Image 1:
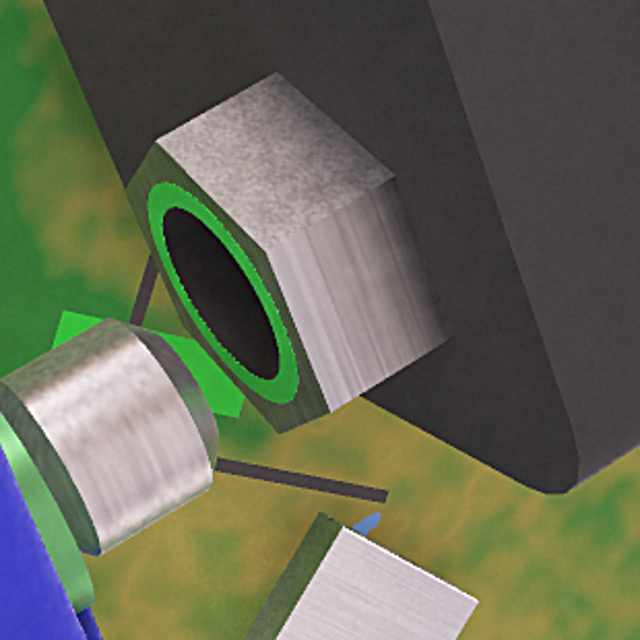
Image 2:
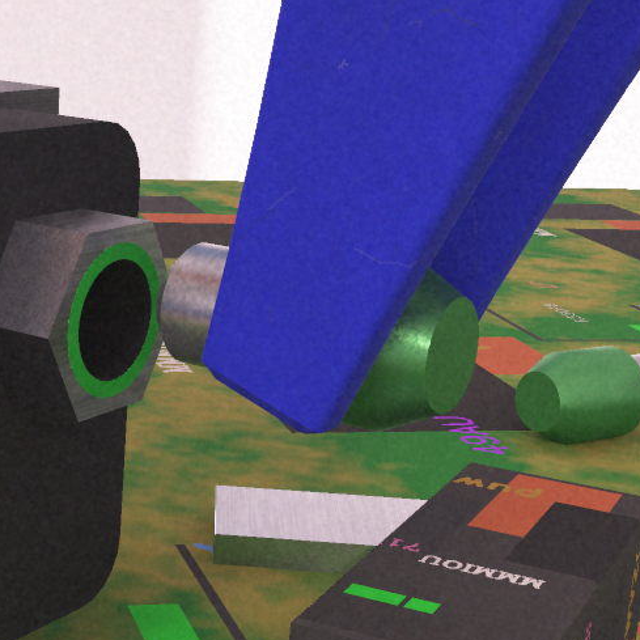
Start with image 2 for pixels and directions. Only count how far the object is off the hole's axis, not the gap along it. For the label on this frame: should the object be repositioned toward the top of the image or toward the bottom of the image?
Bottom
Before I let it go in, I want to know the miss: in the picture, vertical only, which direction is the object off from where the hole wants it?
Up
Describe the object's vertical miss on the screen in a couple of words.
Too far up
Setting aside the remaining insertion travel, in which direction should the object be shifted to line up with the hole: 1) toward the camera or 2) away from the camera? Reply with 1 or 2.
1
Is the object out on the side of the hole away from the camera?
Yes
